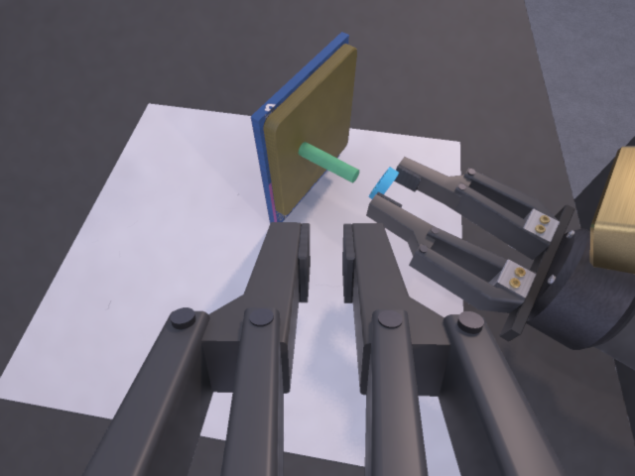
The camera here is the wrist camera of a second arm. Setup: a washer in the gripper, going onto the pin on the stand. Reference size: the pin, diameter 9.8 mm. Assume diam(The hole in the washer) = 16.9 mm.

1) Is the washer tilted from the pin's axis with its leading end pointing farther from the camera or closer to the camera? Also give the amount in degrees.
15° closer
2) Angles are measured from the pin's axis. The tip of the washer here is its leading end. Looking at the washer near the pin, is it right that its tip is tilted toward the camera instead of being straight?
Yes
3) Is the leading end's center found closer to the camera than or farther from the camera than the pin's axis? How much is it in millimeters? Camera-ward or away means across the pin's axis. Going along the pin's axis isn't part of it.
Unclear from this view: probably between 3.0 mm farther and 14.0 mm farther. A closer look or another angle would help.
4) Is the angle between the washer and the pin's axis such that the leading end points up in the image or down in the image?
Up
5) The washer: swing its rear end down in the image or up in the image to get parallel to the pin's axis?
Up
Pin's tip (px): (355, 176)
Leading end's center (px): (378, 181)
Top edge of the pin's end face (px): (359, 169)
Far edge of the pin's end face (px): (357, 177)
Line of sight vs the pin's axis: 74°
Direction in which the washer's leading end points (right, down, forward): [-0.82, -0.57, -0.01]
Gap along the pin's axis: 13.8 mm
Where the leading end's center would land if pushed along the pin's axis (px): (361, 172)
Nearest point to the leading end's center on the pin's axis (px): (374, 186)
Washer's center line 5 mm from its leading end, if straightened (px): (385, 185)
